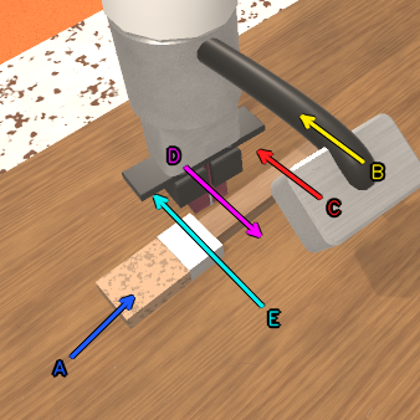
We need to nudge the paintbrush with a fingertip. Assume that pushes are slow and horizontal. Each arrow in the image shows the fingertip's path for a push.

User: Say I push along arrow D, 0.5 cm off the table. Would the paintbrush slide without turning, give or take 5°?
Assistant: No.
